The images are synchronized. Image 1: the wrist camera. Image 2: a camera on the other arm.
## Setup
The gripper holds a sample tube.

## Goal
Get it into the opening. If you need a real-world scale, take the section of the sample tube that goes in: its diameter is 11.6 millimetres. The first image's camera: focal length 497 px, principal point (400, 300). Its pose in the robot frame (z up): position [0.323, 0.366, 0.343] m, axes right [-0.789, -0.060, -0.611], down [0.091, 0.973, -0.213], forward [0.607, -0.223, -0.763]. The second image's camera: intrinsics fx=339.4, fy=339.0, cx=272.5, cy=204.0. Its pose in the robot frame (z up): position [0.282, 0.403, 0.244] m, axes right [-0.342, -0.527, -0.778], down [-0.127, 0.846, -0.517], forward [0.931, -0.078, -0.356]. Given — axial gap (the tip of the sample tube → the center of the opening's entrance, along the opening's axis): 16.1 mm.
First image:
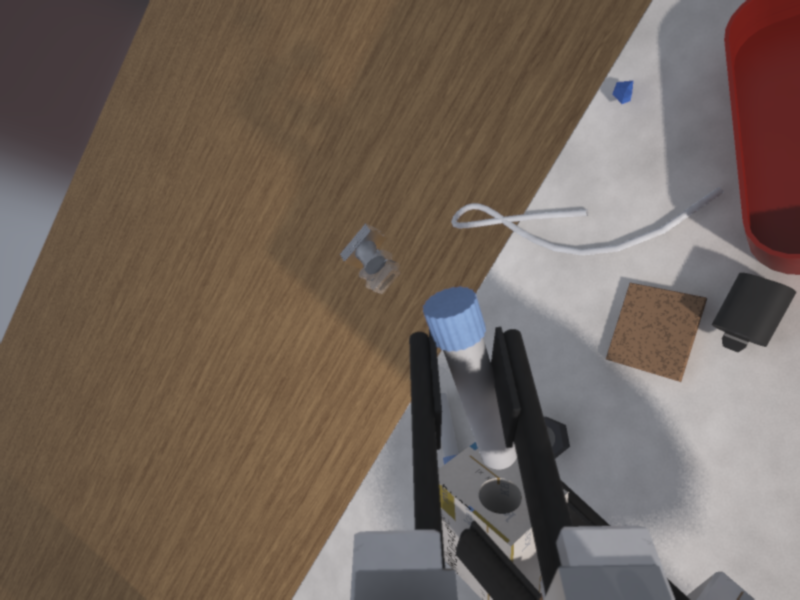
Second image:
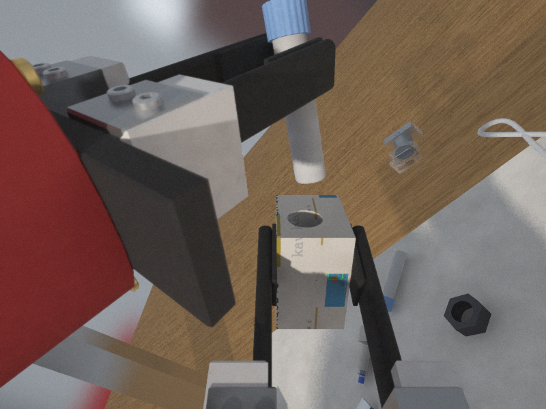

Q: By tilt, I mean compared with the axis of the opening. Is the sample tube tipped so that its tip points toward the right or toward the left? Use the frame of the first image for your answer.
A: Its tip points toward the right.
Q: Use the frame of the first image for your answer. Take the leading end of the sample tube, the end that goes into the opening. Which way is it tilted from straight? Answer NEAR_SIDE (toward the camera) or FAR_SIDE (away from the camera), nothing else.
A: FAR_SIDE
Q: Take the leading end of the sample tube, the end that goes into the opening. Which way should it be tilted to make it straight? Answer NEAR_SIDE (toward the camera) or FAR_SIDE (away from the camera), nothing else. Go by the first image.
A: NEAR_SIDE
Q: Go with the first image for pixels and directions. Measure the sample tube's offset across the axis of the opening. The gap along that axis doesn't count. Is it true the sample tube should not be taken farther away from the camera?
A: Yes
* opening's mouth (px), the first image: (499, 495)
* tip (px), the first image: (500, 455)
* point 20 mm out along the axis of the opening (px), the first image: (500, 452)
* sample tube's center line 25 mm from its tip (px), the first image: (481, 399)
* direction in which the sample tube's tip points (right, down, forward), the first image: [0.32, 0.82, 0.48]
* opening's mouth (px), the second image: (305, 218)
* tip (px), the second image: (310, 179)
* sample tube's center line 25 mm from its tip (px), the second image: (300, 112)
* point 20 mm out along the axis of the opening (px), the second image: (307, 171)
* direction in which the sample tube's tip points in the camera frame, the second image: [0.18, 0.93, 0.32]
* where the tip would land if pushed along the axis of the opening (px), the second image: (308, 216)
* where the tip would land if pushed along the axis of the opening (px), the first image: (499, 489)
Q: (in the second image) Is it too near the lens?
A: No
